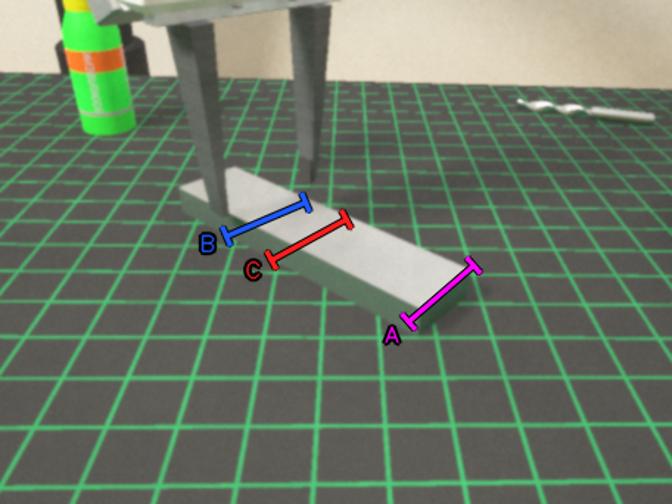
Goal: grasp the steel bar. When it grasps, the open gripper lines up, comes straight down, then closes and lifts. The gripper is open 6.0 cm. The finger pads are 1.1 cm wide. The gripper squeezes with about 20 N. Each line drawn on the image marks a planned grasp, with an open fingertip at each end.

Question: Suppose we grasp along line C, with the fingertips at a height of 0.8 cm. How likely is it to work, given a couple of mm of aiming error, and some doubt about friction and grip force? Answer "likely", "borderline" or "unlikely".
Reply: likely
